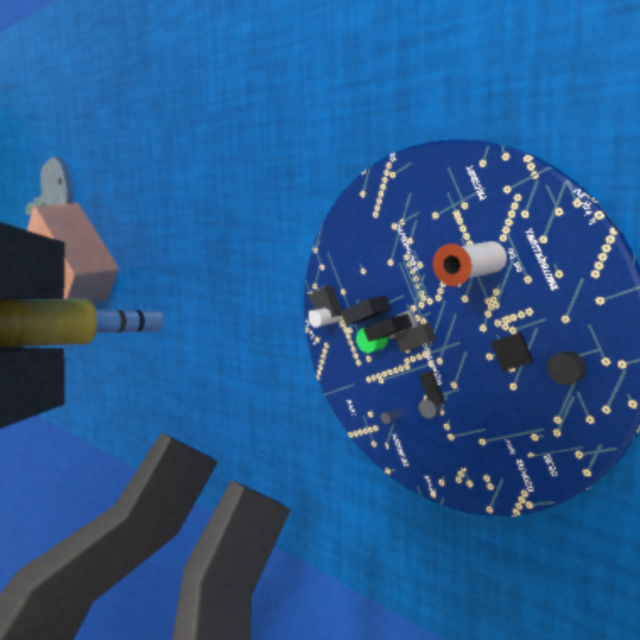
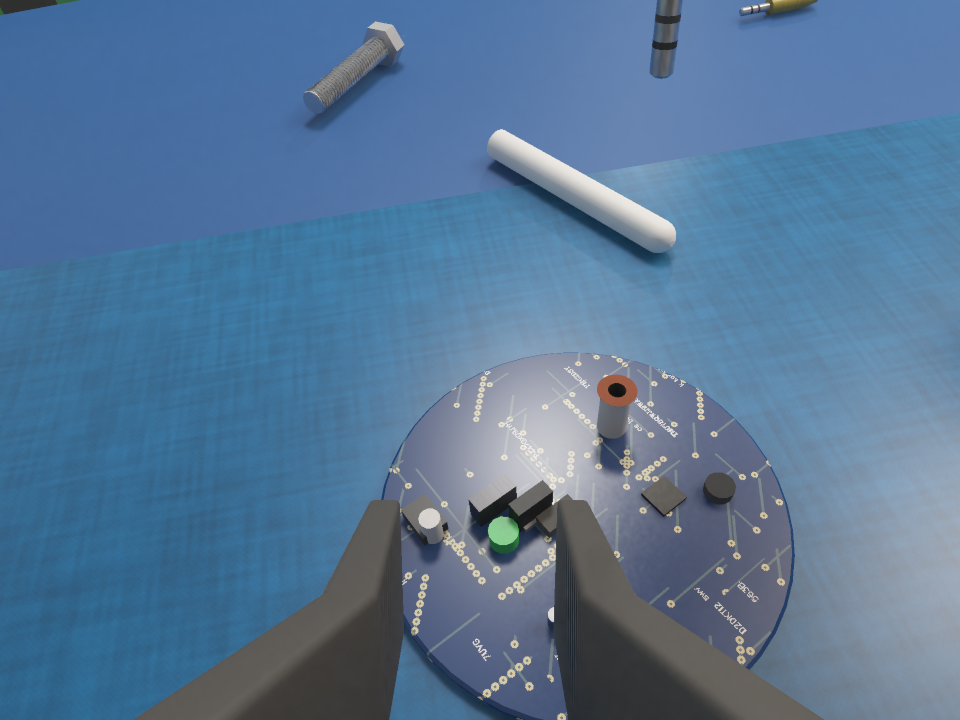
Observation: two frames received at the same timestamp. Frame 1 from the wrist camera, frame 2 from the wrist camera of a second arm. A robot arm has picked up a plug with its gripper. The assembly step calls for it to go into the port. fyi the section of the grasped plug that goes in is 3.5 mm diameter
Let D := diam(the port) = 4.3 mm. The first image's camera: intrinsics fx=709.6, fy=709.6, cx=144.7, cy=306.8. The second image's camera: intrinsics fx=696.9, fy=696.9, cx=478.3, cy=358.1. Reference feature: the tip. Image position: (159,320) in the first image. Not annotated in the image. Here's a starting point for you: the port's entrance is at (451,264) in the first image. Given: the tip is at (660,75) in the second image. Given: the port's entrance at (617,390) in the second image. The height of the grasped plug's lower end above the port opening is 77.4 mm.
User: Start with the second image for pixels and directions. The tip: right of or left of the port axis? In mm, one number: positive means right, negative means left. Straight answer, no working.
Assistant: -0.7

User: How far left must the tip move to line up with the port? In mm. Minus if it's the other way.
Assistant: -0.7

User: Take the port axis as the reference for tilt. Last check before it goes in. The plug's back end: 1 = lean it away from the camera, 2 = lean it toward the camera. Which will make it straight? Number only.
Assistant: 2

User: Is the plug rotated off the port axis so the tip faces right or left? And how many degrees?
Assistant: 2° right
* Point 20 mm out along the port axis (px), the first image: (392,276)
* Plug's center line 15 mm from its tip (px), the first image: (79,321)
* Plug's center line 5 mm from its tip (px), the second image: (665,40)
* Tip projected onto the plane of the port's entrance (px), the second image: (613,390)
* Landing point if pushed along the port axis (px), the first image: (448,264)

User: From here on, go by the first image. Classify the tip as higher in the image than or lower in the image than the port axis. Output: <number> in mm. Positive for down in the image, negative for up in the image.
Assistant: -0.3
